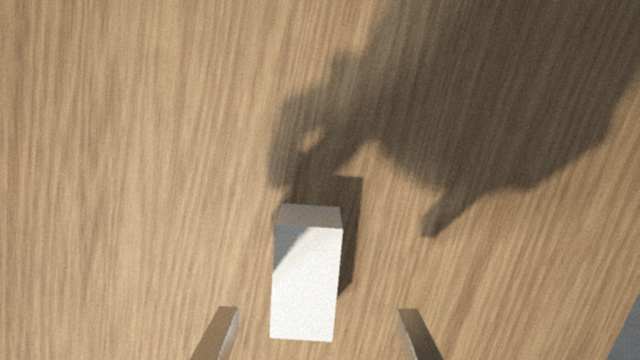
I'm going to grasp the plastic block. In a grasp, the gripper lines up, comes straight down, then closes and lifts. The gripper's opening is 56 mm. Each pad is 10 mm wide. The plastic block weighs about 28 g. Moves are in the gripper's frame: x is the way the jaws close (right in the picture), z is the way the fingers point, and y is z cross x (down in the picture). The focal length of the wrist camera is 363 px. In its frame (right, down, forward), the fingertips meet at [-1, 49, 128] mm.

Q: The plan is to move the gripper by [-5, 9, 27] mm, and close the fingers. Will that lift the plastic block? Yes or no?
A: Yes

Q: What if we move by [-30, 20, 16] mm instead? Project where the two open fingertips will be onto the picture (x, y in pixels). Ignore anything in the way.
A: [175, 337] and [312, 339]

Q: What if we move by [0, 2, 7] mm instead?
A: [242, 311] and [393, 313]
